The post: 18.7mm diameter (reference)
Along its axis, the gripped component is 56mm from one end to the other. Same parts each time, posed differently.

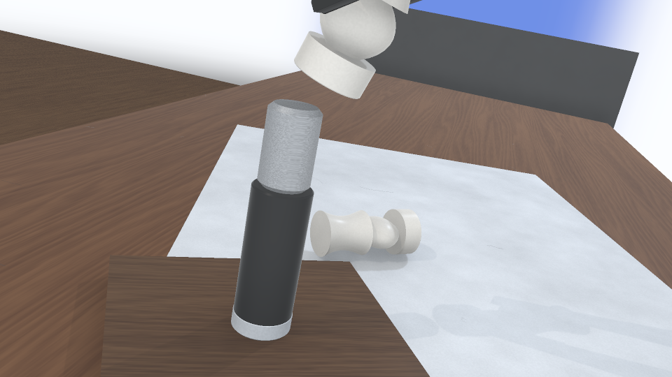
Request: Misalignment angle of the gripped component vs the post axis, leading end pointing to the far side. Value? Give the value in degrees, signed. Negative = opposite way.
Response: 4.1

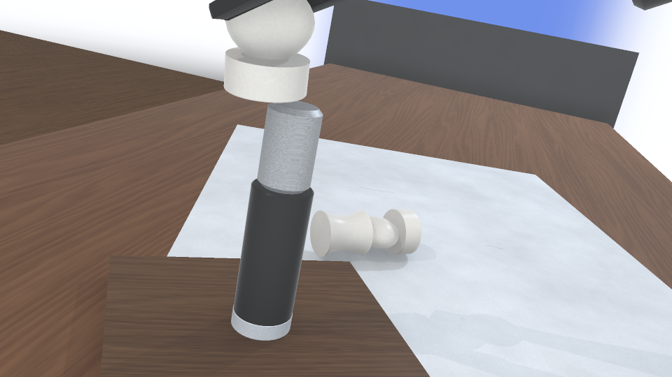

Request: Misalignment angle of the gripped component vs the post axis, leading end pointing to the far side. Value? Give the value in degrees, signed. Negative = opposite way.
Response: 5.9
